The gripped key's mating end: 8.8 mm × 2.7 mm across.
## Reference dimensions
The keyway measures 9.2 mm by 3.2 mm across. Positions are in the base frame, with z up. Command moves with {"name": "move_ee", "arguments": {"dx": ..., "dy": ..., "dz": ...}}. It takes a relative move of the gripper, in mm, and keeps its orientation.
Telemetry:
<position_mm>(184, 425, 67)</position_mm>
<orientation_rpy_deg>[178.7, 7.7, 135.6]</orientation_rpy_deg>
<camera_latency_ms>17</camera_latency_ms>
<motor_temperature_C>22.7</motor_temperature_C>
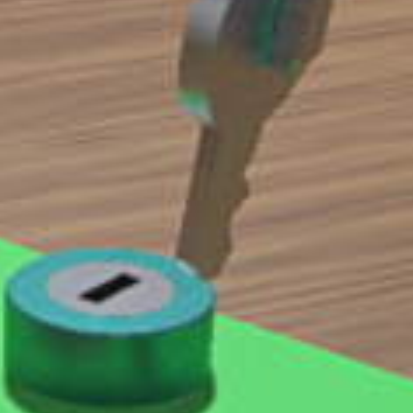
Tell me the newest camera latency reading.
17 ms
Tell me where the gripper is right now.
(184, 425, 67)
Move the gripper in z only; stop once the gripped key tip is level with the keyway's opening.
{"name": "move_ee", "arguments": {"dx": 0, "dy": 0, "dz": -5}}
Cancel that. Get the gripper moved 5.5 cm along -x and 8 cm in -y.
{"name": "move_ee", "arguments": {"dx": -55, "dy": -80, "dz": 0}}
